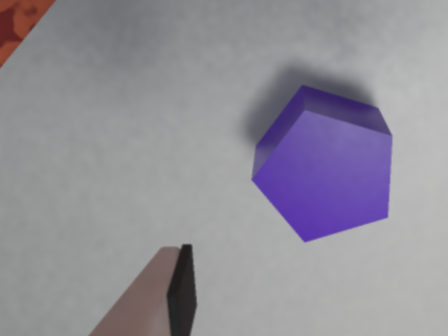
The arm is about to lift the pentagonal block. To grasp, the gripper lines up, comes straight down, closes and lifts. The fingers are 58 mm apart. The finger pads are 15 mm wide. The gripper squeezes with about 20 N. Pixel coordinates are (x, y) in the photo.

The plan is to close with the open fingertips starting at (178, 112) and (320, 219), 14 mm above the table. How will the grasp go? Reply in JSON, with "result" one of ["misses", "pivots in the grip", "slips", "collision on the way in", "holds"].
{"result": "collision on the way in"}
